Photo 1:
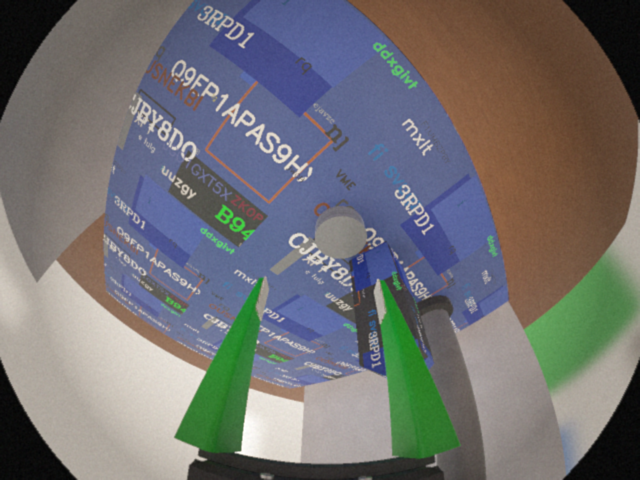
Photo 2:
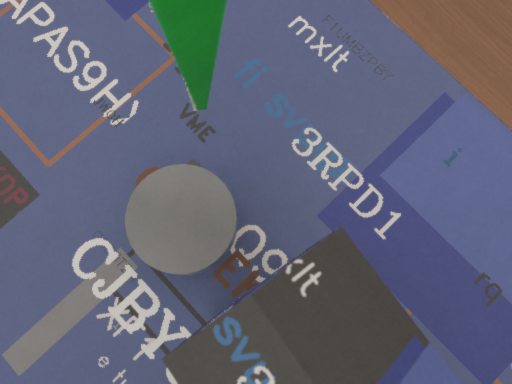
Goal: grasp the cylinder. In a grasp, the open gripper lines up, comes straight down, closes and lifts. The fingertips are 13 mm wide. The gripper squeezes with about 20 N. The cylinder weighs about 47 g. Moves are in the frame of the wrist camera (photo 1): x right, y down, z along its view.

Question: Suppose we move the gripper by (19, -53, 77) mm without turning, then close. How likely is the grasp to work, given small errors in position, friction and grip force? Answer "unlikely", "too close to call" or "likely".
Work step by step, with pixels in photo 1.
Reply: Open fingertips: (304, 214) and (374, 216)
Their height above the table: 17 mm
Way in: clear.
The fingers overlap it by 5 mm from their tips.
They meet a corner or a slope.
That's too steep for friction to hold.
Answer: unlikely

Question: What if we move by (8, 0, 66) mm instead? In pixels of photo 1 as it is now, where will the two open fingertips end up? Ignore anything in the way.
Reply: (293, 269) and (366, 270)
